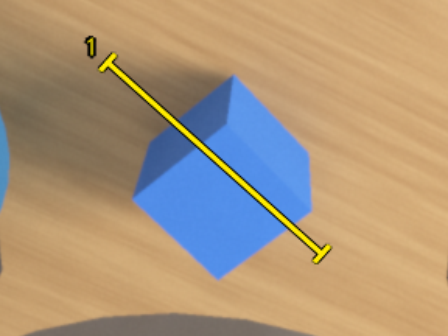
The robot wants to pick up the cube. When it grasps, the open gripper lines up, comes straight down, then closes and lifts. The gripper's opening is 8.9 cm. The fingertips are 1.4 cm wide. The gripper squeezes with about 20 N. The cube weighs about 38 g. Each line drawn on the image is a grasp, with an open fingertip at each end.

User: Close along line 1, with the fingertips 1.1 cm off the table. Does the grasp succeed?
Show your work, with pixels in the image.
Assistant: Open fingertips: (107, 62) and (321, 254)
Way in: clear.
The fingers overlap it by 2.4 cm from their tips.
Width at the pads: 3.5 cm
Once gripped, the pads press on it head-on.
Weight: about 38 g
Center of mass: (226, 174), 0.1 cm horizontally from the middle of where it's gripped
The pads can hold that.
Answer: Yes
